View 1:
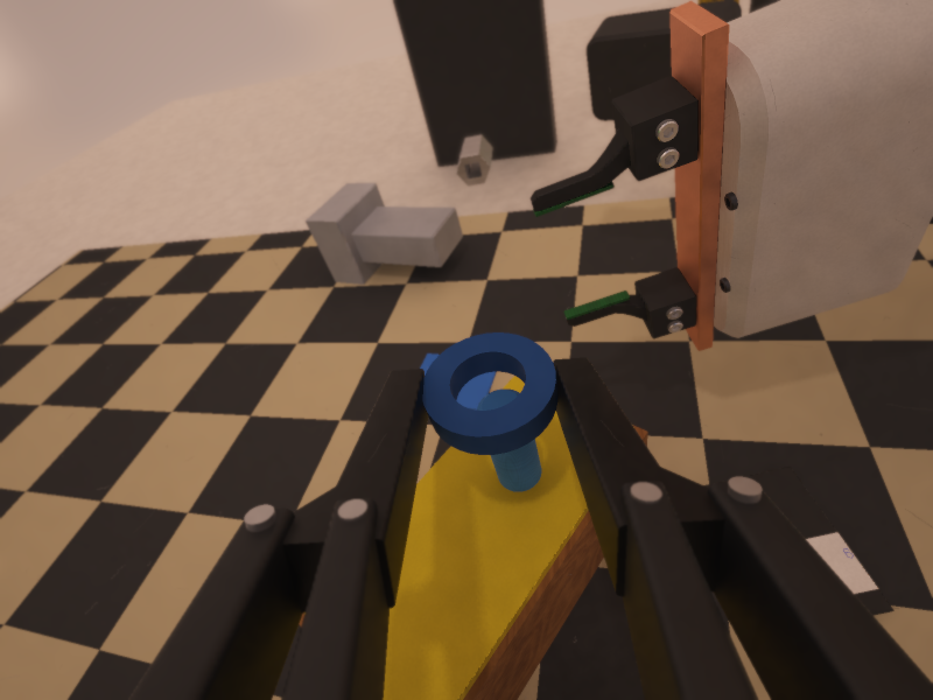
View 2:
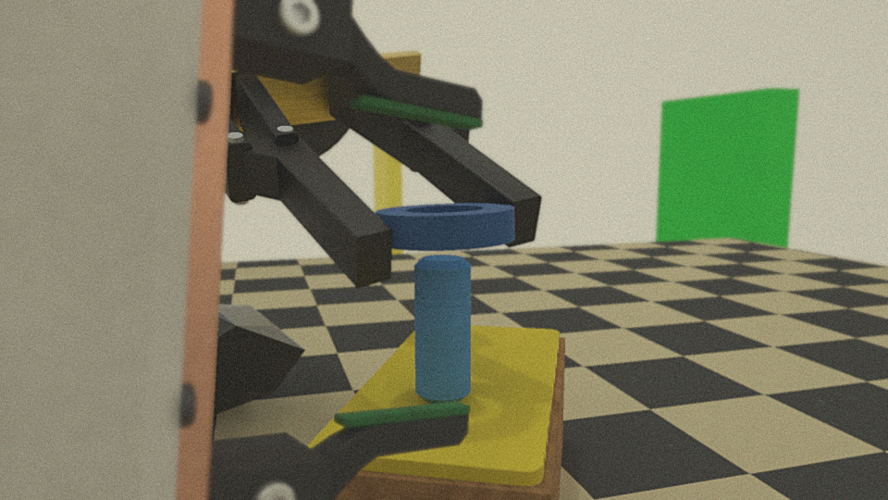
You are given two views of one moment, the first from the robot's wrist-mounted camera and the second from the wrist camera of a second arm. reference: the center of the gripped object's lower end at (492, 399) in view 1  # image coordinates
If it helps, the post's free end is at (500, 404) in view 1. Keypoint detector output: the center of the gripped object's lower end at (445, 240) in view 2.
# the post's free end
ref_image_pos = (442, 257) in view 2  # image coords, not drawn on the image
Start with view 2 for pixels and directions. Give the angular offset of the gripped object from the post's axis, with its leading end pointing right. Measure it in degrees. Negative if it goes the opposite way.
+1.6
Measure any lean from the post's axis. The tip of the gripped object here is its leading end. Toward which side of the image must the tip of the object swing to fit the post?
Left
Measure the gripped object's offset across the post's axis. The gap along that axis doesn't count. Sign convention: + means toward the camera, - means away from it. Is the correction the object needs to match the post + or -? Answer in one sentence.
The correction is +.
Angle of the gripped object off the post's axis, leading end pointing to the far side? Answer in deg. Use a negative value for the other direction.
+0.1
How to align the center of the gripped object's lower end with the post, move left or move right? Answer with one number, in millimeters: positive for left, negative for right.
+0.9
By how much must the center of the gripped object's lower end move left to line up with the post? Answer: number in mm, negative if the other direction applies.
+0.9
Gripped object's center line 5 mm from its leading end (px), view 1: (489, 387)
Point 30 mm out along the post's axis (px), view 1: (479, 327)
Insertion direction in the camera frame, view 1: [0.22, 0.71, 0.66]
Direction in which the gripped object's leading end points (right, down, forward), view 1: [0.19, 0.71, 0.68]
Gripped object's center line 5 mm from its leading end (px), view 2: (445, 221)
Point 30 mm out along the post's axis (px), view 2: (441, 140)
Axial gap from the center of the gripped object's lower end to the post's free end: 4.2 mm
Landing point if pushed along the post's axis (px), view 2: (445, 256)
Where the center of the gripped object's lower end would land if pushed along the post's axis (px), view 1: (495, 408)
